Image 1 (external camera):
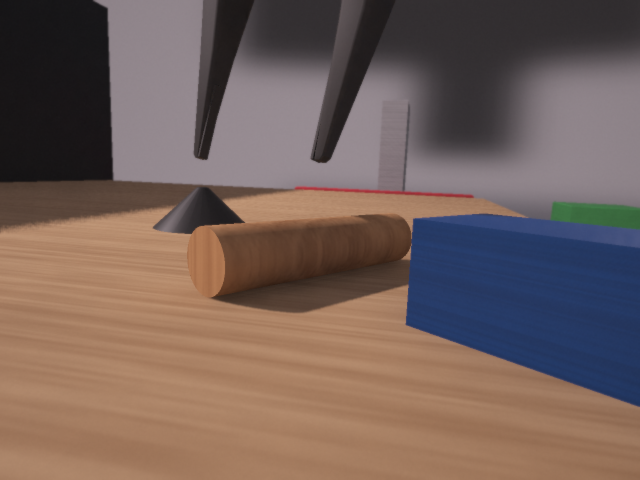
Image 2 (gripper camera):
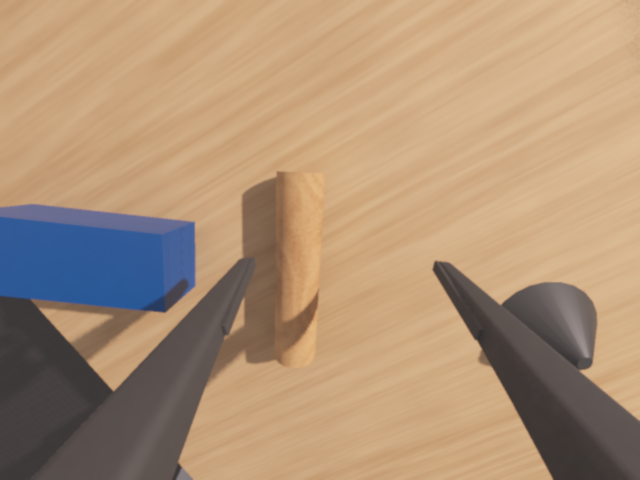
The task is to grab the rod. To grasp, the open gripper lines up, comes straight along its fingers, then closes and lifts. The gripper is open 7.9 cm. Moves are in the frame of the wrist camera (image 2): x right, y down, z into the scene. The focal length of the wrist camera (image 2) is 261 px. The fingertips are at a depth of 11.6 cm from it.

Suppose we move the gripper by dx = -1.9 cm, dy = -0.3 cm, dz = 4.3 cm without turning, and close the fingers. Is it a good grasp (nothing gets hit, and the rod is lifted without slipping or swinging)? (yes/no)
yes

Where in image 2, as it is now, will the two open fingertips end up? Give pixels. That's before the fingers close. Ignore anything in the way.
(242, 251) and (371, 253)

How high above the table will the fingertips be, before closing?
1.0 cm

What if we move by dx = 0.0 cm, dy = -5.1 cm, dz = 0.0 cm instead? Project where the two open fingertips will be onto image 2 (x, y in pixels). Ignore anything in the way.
(255, 146) and (432, 149)

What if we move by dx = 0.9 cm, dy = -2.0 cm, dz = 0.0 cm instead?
(276, 215) and (453, 219)

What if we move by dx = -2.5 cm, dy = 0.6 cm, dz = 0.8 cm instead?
(206, 273) and (372, 276)
